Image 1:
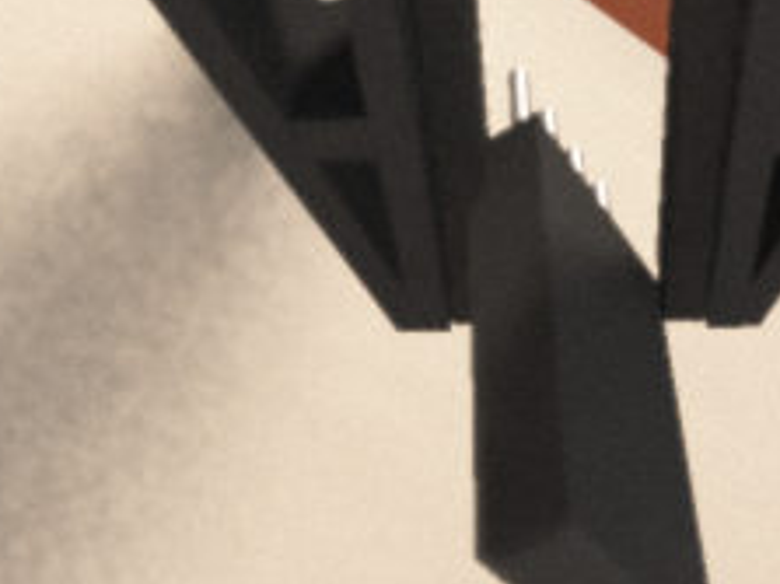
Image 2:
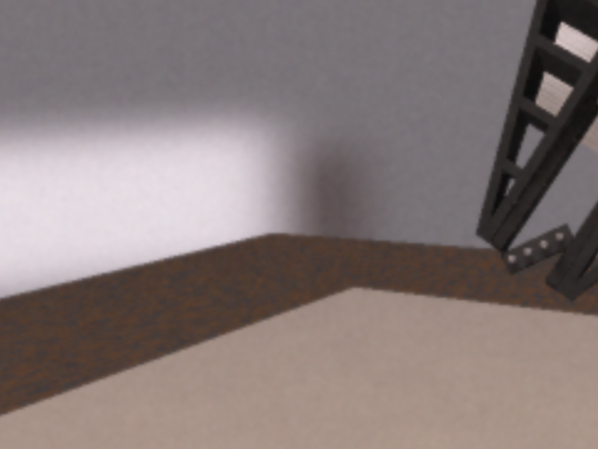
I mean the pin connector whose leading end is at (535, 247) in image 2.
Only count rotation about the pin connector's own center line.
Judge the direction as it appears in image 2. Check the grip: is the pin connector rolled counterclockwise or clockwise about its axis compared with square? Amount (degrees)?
clockwise, 30 deg
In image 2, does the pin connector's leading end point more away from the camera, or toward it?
toward
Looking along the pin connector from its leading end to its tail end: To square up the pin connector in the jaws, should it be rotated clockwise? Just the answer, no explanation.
no
